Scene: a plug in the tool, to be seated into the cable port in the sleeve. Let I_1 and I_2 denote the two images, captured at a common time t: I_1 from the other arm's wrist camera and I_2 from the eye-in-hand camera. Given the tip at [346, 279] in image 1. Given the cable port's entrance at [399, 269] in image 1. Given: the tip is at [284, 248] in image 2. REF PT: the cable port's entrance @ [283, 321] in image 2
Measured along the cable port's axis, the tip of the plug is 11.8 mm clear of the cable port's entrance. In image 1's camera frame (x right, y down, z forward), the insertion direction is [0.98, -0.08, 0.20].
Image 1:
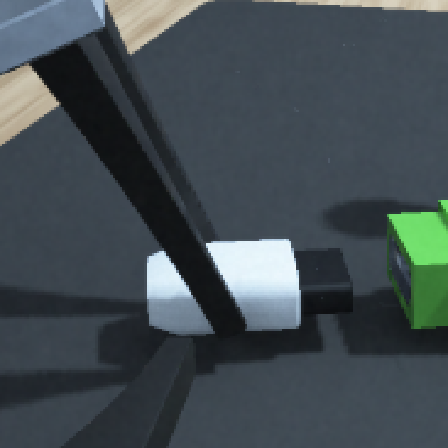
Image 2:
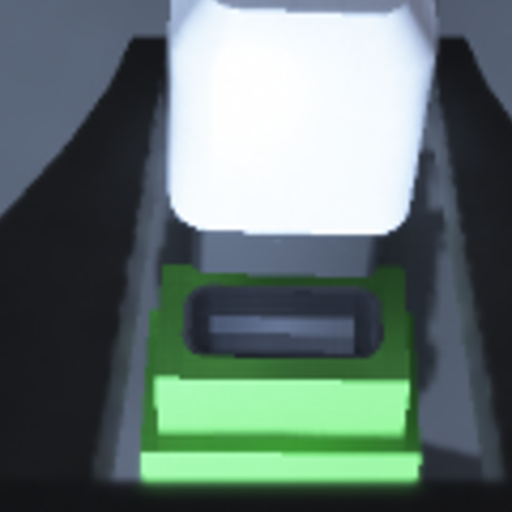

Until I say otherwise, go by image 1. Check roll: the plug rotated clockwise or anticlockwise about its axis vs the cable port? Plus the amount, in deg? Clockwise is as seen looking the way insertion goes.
0.0°
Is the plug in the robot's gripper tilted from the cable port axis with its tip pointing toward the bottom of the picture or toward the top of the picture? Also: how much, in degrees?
0.9° down
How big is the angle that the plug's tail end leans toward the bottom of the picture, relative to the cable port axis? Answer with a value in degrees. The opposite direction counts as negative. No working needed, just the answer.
-0.9
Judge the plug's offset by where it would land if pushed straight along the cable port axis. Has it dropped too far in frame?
Yes
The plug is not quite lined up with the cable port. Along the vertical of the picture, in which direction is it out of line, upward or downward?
Downward
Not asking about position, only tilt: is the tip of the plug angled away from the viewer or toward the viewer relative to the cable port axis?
toward
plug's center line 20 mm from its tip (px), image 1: [253, 284]
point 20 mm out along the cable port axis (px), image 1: [308, 276]
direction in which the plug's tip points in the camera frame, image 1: [0.98, -0.06, 0.18]
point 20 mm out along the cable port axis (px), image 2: [286, 212]
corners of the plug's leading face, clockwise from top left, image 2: [191, 217], [377, 223], [379, 279], [188, 273]
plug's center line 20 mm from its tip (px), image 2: [294, 128]
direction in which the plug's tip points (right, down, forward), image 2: [-0.06, 0.69, 0.72]
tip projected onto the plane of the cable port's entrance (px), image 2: [282, 310]
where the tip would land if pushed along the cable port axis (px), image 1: [399, 275]
